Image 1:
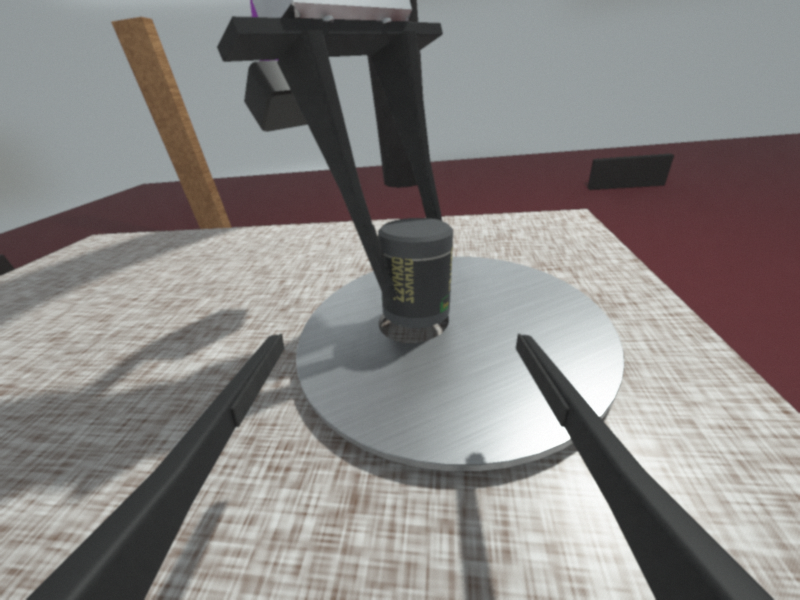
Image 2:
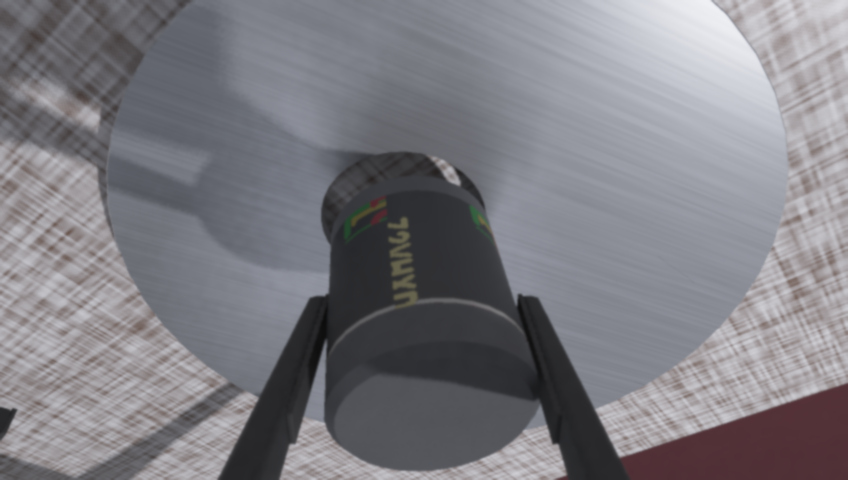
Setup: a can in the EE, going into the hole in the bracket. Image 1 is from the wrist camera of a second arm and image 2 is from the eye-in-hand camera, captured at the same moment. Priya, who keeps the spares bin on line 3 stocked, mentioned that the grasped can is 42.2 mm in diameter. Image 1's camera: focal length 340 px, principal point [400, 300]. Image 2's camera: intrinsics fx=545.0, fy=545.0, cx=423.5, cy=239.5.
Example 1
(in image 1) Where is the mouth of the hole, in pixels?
[413, 320]

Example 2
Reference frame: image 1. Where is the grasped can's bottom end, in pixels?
[415, 312]

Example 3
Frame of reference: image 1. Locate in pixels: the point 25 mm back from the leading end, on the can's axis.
[415, 275]

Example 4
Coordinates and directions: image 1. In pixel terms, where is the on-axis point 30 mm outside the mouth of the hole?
[409, 279]

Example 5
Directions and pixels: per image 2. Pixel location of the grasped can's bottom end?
[410, 238]

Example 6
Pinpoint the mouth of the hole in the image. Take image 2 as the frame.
[403, 223]

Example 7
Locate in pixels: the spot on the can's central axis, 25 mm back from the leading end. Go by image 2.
[420, 306]

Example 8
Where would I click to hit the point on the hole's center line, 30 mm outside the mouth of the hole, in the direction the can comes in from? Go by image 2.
[400, 303]

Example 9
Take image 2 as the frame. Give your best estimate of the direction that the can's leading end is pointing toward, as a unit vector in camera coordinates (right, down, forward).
[-0.10, -0.64, 0.76]

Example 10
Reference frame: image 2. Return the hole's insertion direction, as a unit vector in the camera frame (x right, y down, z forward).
[0.00, -0.65, 0.76]

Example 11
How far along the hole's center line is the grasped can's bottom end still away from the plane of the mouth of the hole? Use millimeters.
5.5 mm

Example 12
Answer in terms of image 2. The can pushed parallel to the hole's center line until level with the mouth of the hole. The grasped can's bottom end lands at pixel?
[411, 225]

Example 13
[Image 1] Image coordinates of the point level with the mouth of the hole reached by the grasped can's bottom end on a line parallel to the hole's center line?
[416, 319]

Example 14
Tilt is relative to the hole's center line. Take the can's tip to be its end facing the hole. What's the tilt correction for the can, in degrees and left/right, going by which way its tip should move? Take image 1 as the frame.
4.0° right

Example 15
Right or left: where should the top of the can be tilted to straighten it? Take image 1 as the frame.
left

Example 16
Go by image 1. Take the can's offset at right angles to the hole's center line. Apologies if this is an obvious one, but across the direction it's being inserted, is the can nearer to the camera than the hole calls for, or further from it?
further

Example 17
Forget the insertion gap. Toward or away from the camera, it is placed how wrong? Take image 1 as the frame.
Too far away from the camera

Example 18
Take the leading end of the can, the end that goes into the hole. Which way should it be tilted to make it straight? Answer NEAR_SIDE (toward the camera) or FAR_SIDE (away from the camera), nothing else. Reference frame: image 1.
FAR_SIDE

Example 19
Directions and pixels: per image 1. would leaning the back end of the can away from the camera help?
no

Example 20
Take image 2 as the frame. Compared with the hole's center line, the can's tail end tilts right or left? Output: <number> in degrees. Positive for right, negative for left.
5.9
